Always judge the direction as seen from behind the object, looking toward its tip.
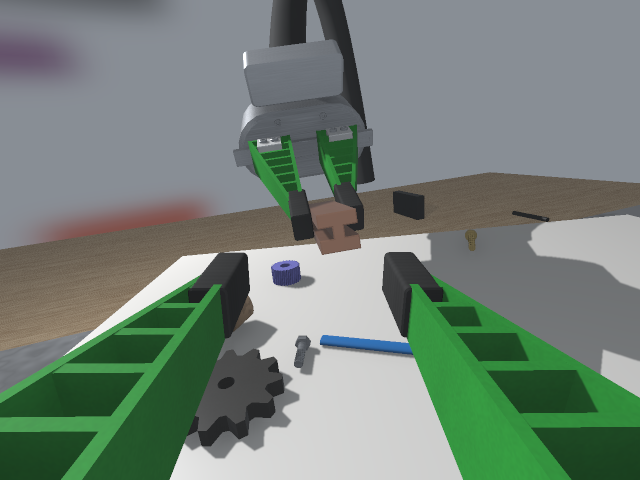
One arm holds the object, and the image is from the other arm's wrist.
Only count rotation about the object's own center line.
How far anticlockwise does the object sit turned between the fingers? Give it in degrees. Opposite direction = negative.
0
